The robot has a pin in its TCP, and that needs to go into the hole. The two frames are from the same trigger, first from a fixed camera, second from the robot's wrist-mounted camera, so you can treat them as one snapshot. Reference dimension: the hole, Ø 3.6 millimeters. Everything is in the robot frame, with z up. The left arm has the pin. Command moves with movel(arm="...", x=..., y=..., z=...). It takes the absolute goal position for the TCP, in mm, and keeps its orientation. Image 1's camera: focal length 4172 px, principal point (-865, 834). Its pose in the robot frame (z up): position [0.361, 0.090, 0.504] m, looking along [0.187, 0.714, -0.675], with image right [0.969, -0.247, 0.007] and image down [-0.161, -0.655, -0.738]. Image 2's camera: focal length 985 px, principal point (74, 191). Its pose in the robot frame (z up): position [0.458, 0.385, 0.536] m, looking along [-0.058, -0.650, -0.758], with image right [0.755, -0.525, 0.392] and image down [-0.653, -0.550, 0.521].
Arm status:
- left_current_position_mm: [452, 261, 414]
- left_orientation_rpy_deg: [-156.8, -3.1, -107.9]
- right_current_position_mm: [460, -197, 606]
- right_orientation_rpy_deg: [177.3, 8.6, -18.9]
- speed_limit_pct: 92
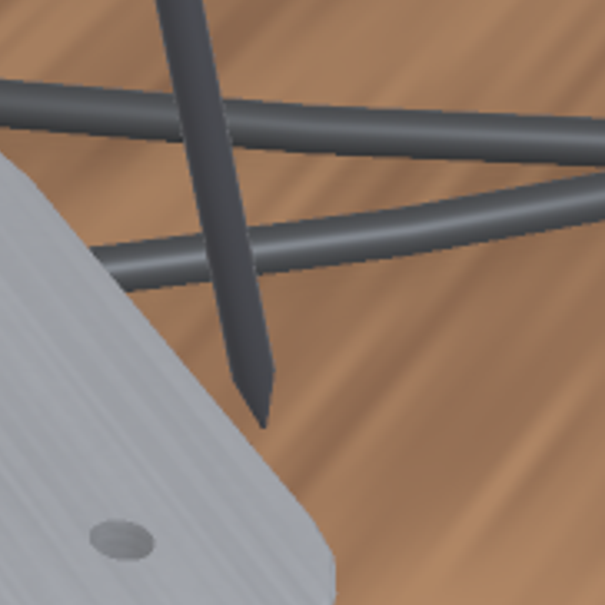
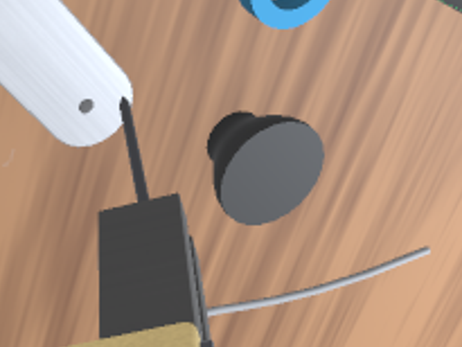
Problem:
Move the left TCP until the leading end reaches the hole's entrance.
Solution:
movel(arm="left", x=445, y=261, z=408)
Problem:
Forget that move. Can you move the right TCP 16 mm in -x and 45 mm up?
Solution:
movel(arm="right", x=444, y=-197, z=651)
